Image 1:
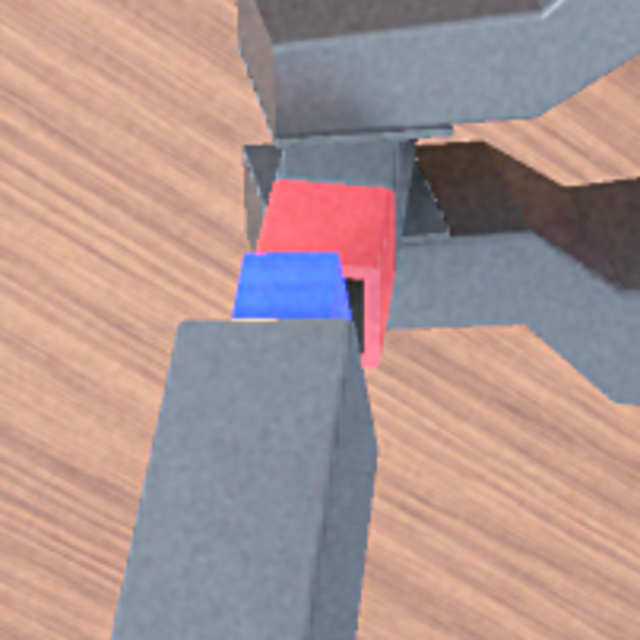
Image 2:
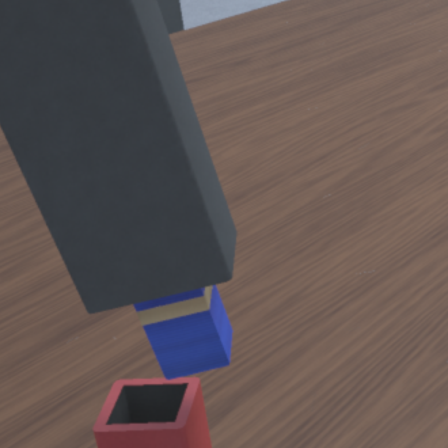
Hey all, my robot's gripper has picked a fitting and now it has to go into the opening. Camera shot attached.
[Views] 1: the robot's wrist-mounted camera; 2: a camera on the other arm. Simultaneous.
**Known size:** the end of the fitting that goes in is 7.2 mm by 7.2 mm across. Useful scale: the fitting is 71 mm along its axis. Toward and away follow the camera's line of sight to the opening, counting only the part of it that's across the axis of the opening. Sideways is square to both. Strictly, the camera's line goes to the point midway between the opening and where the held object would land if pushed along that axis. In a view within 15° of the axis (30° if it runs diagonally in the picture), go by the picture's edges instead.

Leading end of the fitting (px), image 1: [299, 284]
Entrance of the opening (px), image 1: [317, 314]
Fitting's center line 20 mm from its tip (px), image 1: [267, 474]
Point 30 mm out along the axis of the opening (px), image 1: [266, 547]
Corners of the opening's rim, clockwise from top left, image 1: [267, 271], [365, 279], [365, 355], [270, 349]
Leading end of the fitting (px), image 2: [201, 356]
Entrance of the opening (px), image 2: [148, 403]
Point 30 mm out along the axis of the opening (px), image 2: [96, 161]
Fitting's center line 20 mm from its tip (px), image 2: [138, 199]
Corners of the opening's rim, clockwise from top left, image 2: [123, 385], [188, 382], [175, 422], [105, 424]
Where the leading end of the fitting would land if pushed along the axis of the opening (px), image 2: [208, 398]
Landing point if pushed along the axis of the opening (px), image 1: [308, 244]
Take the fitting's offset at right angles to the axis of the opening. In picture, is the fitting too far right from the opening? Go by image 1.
No
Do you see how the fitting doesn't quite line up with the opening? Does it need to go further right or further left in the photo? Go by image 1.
It needs to go further right.
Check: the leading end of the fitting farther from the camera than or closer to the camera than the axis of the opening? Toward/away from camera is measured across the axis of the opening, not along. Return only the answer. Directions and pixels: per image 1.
Closer
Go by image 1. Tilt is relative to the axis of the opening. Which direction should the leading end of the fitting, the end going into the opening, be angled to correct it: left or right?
right
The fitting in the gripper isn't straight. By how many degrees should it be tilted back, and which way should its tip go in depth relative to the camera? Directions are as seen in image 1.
10°, tip away from the camera
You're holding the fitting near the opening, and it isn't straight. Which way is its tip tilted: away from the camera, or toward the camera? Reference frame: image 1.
toward
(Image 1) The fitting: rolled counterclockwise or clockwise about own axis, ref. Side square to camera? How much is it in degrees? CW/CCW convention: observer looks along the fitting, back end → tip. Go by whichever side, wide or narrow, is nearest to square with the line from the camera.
15° counterclockwise
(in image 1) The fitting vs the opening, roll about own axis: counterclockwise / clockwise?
Counterclockwise
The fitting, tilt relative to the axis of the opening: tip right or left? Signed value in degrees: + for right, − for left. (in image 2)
10
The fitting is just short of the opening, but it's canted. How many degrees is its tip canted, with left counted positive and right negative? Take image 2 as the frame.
-10°
